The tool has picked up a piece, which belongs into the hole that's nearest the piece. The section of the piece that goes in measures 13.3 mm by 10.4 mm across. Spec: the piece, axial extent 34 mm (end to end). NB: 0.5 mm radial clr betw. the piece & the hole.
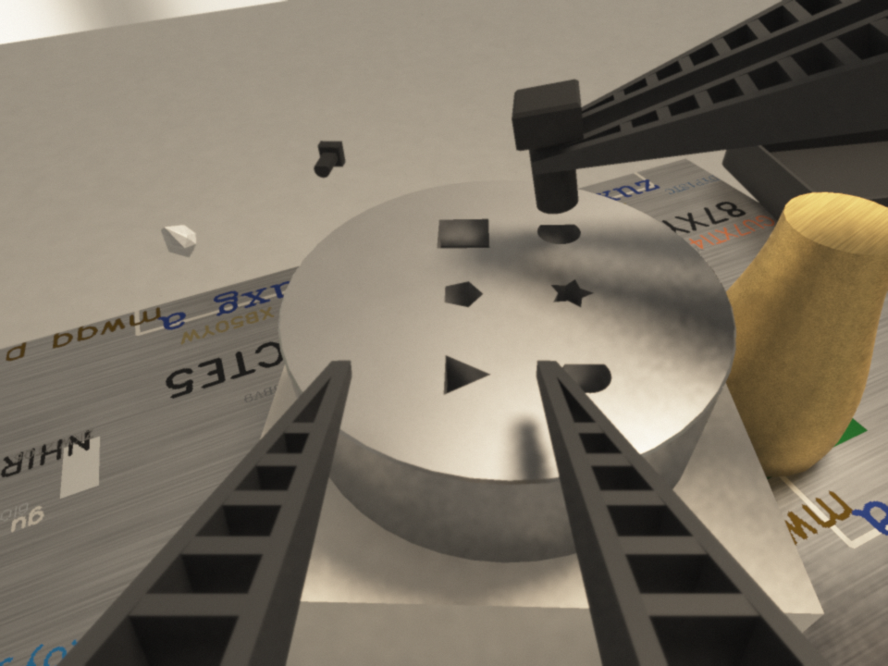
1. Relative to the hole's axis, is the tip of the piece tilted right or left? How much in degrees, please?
Right, 11 deg
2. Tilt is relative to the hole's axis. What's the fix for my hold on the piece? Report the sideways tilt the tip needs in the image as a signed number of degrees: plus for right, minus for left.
-11°
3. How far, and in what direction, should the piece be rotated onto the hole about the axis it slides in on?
5 degrees counterclockwise
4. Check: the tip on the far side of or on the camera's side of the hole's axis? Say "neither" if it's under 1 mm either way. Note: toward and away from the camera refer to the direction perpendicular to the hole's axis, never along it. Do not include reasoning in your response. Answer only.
neither
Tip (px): [557, 203]
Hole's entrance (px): [558, 231]
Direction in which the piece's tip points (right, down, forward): [0.23, 0.71, 0.66]
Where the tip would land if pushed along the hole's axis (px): [554, 232]
